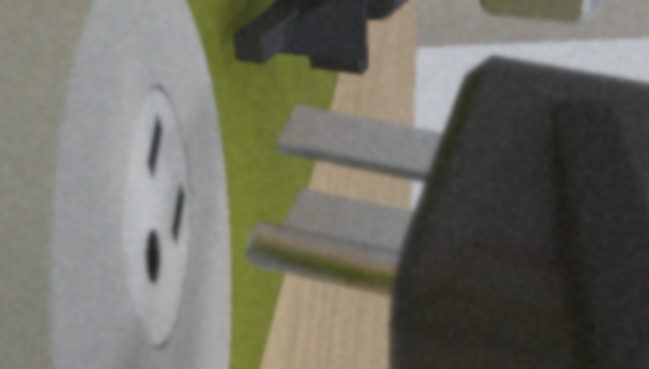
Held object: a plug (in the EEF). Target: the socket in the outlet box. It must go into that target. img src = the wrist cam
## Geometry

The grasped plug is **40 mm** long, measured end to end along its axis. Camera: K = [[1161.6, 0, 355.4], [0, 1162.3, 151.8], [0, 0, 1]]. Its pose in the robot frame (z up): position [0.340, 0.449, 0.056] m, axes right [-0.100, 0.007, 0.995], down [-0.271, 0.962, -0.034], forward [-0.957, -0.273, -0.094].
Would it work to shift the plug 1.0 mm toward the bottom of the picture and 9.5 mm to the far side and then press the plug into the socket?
No. Tilt the plug's tail end 13° toward the top of the picture and 7° to the far side, pivoting on its tip. Roll it 6° counterclockwise, as seen from its tail end. Then make that move, and push it straight in.
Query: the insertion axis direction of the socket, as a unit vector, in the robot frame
[0.00, 0.00, -1.00]
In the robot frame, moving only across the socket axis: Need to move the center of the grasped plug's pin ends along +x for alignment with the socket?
No
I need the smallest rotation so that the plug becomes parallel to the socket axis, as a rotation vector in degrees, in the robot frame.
[15, -4, 0]
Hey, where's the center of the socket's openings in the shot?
(160, 215)
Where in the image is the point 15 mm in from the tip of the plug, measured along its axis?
(408, 232)
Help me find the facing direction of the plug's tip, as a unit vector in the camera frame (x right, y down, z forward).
[-0.96, -0.19, 0.22]
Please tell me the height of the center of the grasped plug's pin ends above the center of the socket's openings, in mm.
14.7
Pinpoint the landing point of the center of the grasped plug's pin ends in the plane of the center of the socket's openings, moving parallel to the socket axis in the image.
(137, 207)
